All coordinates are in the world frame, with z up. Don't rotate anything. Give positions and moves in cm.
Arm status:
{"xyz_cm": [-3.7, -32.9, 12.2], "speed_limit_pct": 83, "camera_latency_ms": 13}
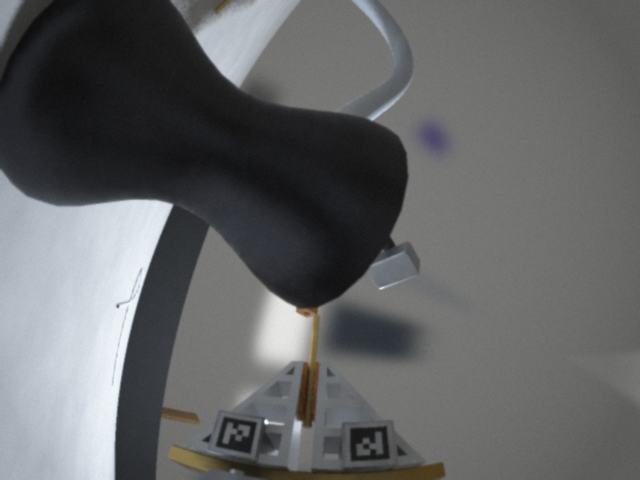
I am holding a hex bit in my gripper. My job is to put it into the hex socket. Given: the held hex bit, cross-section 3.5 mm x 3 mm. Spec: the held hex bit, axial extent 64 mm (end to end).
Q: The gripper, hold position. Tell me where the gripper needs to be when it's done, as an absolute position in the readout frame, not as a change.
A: [-3.7, -32.9, 12.2]
